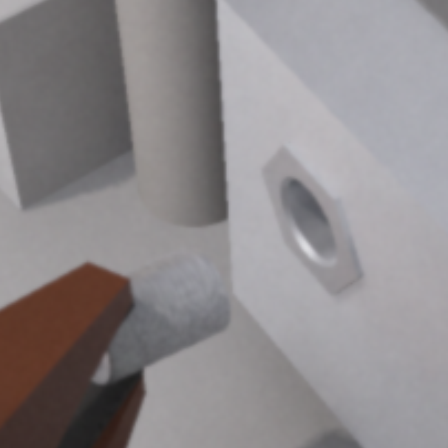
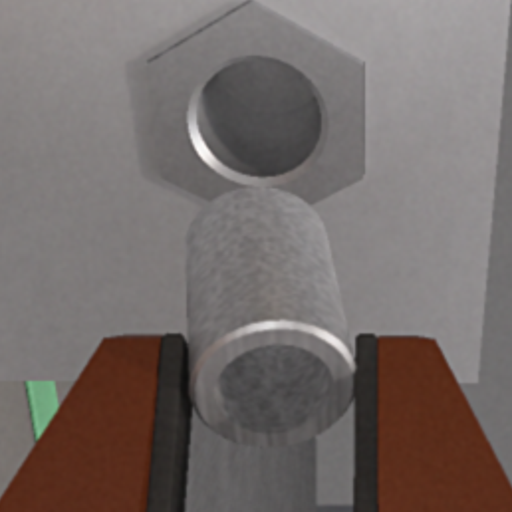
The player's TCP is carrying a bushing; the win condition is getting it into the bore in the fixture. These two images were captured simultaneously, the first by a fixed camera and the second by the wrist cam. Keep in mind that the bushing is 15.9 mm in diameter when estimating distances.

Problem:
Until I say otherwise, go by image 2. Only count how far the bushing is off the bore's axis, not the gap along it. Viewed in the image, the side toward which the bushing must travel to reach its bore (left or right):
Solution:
Left
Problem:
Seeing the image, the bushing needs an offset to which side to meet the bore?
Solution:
The left
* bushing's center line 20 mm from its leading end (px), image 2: (271, 364)
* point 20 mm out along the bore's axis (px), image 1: (213, 270)
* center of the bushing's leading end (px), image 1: (203, 289)
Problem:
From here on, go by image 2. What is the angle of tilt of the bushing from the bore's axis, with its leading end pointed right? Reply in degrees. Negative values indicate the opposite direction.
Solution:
-9
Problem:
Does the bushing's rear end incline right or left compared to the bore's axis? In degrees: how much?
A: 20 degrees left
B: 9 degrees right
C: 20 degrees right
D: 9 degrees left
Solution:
B
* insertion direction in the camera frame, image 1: [0.82, -0.45, 0.35]
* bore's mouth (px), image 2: (258, 123)
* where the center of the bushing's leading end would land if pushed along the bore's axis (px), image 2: (272, 150)
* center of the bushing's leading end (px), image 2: (256, 249)
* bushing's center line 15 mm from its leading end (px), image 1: (130, 322)
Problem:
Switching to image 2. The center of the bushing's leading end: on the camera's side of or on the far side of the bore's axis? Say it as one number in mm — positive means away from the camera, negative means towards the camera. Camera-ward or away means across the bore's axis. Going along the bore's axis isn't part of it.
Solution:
3.3
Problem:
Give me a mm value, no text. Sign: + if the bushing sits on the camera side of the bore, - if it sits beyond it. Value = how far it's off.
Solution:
-3.3
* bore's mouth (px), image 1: (308, 222)
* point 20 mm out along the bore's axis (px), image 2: (243, 200)
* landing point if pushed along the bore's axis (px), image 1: (320, 229)
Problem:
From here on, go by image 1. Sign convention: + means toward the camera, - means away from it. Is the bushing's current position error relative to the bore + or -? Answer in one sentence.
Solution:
The error is +.
